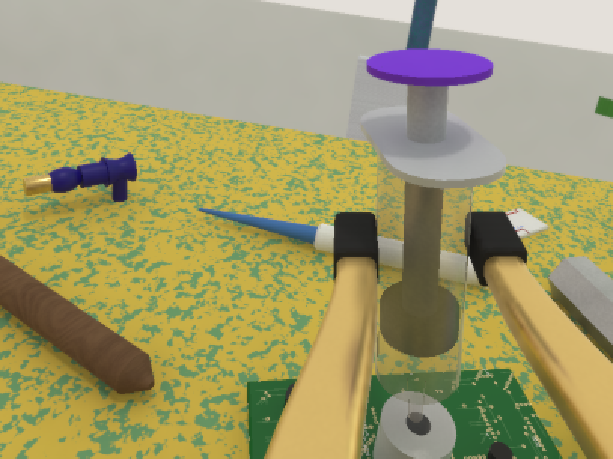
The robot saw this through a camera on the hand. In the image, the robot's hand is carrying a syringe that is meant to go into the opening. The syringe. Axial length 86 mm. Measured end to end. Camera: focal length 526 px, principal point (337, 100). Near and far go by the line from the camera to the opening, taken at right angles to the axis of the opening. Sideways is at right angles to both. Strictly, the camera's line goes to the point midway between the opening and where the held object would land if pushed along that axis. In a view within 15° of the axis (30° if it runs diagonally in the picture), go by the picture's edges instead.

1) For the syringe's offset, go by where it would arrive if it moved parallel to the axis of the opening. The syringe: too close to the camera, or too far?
Too far

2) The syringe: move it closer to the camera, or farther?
Closer

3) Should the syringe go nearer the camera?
Yes

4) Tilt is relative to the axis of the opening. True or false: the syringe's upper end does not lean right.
true

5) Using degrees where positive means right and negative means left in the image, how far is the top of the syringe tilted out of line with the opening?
-9°

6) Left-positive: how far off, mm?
1.1 mm

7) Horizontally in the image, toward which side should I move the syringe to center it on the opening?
The right.

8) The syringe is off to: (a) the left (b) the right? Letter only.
a
